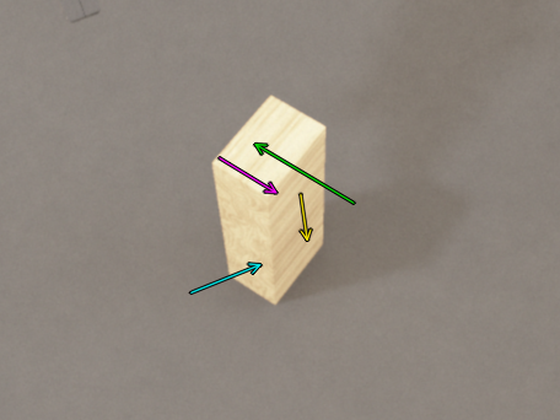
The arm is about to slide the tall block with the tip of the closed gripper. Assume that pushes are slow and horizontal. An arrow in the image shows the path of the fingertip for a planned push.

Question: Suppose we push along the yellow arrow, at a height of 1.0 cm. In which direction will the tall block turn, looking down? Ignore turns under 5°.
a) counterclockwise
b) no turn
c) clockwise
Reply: c
